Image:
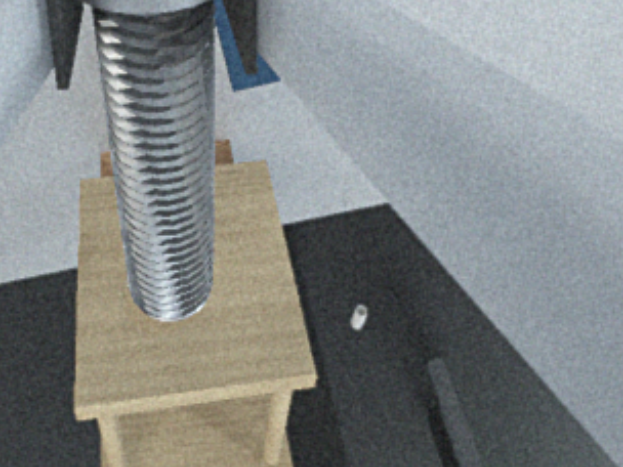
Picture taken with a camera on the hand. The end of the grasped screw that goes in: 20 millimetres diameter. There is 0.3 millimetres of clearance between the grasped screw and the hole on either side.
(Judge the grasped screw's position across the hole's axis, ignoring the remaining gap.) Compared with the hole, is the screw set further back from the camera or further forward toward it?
Further forward

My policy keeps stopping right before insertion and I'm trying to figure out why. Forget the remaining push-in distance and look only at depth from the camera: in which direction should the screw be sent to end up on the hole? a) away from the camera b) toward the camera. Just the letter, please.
a

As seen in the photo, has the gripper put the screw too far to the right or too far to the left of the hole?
It has put it too far to the right.
